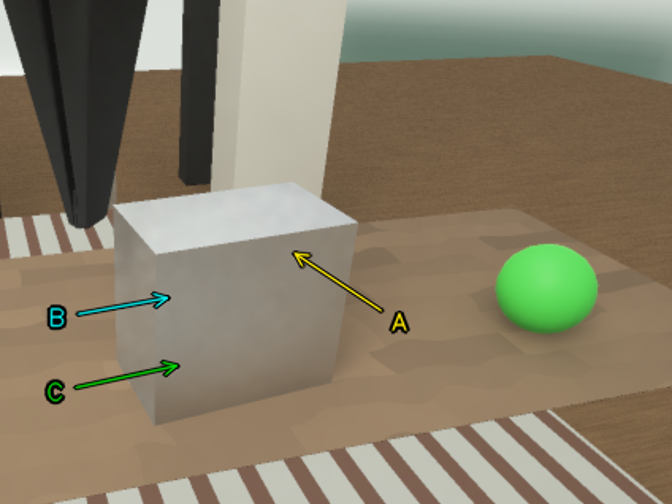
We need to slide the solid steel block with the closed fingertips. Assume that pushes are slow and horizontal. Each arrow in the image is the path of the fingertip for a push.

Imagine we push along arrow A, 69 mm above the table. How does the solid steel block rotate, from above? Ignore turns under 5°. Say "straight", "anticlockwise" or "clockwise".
anticlockwise
